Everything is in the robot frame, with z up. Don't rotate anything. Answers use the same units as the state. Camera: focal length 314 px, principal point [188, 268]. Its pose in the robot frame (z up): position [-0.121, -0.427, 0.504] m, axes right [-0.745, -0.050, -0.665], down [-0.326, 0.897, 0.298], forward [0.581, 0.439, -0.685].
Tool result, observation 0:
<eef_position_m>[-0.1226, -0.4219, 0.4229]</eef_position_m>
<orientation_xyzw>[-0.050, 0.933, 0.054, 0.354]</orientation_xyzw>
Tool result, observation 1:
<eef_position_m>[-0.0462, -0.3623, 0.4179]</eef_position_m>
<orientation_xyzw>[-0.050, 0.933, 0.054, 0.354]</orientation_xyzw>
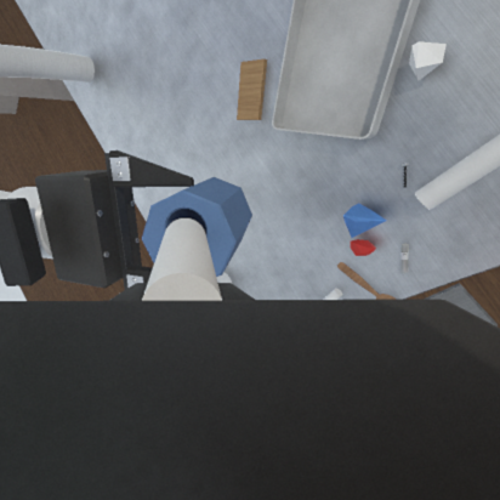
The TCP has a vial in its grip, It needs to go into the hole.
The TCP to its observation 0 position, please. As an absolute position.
[-0.1226, -0.4219, 0.4229]
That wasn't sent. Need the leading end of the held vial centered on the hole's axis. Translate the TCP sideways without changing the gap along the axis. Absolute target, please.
[-0.0441, -0.3665, 0.4186]
